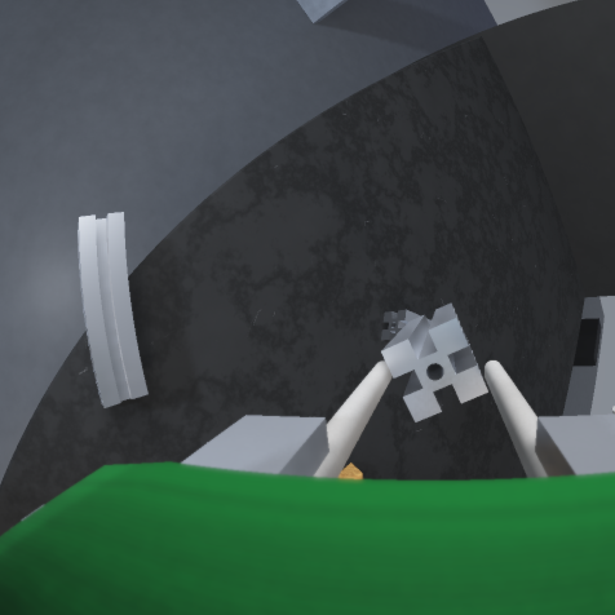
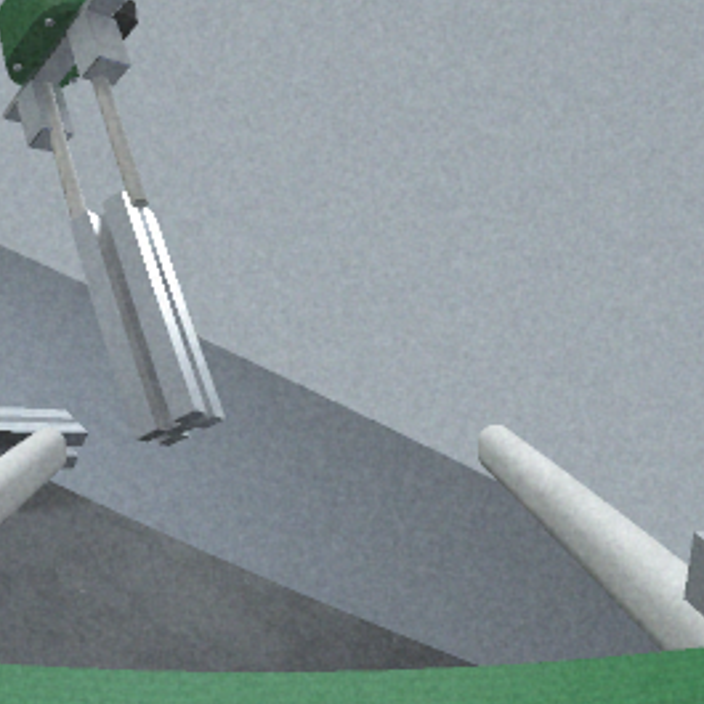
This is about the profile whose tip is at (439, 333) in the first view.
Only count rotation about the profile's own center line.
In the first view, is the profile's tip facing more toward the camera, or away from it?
Away
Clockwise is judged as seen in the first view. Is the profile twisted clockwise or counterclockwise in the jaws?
Counterclockwise
